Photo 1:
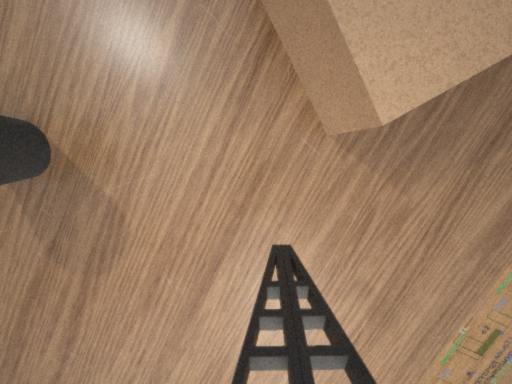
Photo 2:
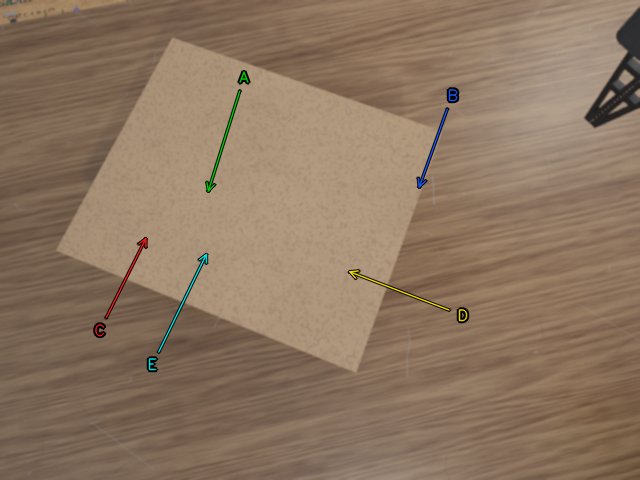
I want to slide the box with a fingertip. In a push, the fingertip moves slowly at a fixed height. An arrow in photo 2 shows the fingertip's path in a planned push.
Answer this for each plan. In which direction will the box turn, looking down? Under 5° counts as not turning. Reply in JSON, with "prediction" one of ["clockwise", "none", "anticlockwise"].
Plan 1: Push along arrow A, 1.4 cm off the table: {"prediction": "anticlockwise"}
